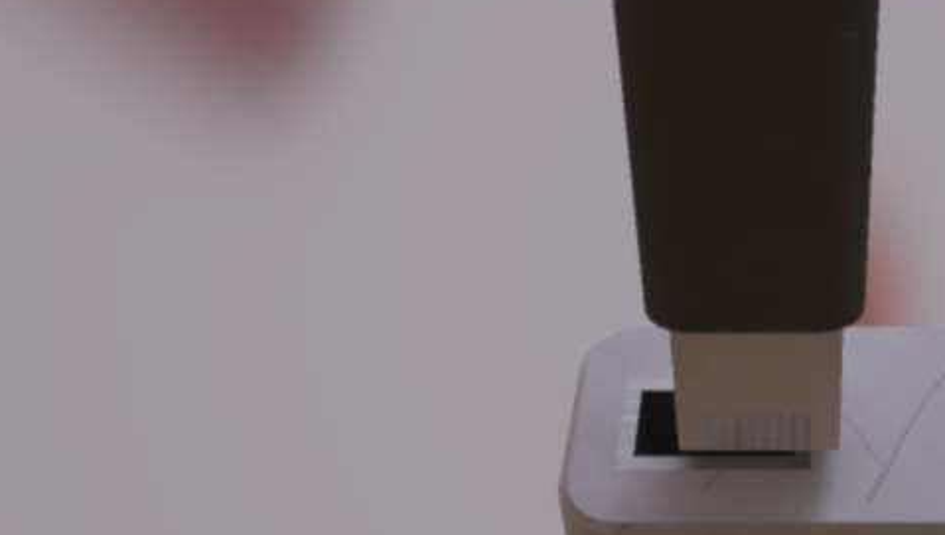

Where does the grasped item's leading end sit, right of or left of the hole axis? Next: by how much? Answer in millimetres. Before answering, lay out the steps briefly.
Leading end at (760, 418), hole at (716, 422)
Gap along the axis ≈ 1.3 mm
Pushed straight in, it lands at (760, 430)
Its miss has a component of 44.4 px right
Scale that way ≈ 13.26 px/mm
Offset = 44.4 / 13.26 = 3.3 mm
Answer: 3.3 mm right

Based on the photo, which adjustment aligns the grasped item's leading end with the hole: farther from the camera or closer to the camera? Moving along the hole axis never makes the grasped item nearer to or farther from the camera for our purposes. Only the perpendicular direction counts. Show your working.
Leading end at (760, 418), hole at (716, 422)
Gap along the axis ≈ 1.3 mm
Pushed straight in, it lands at (760, 430)
Its miss has a component of 10.0 px closer to the camera
Scale that way ≈ 9.85 px/mm
Offset = 10.0 / 9.85 = 1.0 mm
Answer: Farther
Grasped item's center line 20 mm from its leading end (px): (754, 206)
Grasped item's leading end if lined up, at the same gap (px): (715, 410)
